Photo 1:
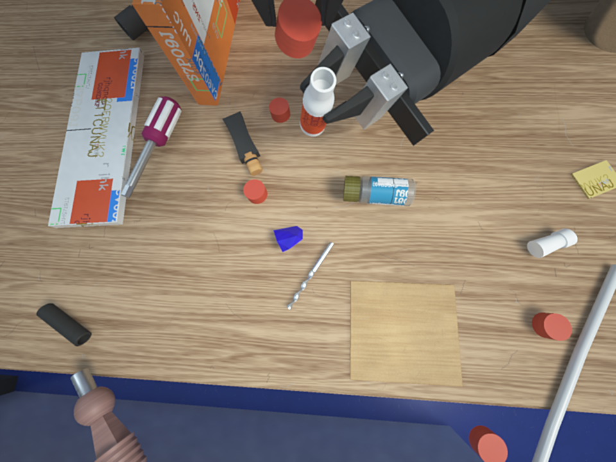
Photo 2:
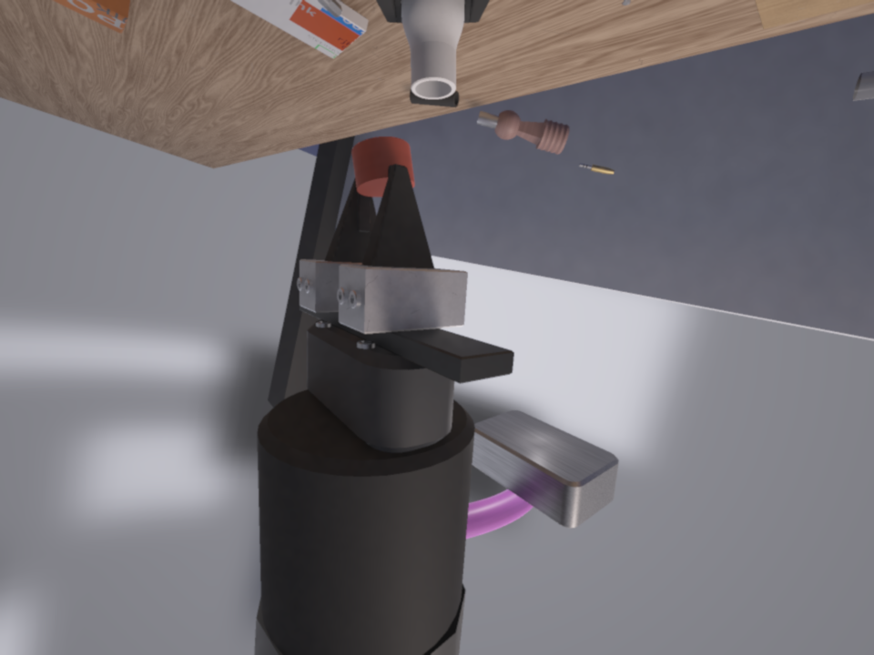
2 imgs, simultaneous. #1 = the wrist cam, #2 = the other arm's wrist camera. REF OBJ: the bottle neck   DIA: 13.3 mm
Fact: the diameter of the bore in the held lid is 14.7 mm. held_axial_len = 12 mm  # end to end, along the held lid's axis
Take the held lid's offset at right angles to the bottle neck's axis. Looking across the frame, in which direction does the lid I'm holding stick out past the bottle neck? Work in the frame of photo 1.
To the left.
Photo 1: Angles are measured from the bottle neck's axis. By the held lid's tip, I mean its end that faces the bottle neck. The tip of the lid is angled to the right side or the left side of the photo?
It is angled to the left side.
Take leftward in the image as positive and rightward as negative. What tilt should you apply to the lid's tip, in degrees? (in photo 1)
-8.7°
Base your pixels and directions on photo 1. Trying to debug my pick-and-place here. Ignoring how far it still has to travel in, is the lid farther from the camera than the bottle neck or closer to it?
Farther
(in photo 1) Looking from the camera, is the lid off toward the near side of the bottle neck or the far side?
Far side
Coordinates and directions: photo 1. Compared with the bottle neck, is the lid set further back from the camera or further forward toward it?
Further back
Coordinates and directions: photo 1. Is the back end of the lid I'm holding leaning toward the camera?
Yes.
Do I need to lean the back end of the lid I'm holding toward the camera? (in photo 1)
No.
